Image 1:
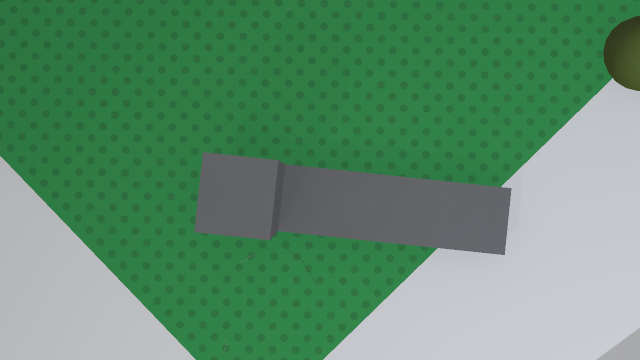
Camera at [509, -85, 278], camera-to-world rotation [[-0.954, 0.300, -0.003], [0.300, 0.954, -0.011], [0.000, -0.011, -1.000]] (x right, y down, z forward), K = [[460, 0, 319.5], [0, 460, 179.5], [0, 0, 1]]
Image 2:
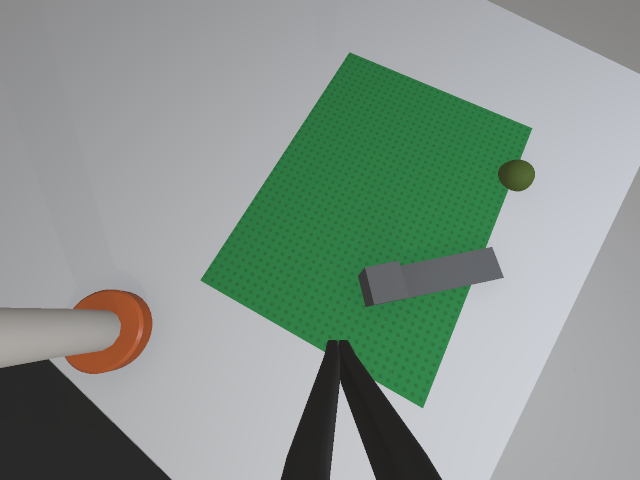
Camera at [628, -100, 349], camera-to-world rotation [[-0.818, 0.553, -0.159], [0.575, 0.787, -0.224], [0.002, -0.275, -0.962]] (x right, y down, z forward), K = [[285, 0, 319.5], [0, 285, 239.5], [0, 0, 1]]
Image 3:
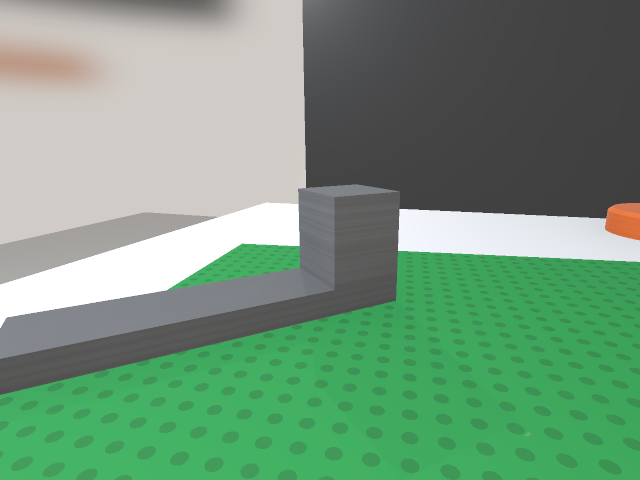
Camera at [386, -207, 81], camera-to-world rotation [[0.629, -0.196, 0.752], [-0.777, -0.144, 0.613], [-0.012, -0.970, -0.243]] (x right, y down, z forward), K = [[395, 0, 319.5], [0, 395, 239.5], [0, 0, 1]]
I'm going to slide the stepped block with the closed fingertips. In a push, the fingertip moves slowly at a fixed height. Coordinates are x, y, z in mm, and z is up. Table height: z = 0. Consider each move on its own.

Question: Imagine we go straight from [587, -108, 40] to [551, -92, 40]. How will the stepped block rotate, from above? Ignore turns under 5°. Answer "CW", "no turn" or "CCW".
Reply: no turn

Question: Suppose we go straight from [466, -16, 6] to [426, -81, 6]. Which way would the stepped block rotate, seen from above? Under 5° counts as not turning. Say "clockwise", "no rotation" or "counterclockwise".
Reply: counterclockwise

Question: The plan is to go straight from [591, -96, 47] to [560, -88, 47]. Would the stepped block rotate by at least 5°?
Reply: No

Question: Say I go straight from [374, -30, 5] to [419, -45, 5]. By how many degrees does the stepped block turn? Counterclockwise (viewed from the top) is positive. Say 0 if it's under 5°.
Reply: 0
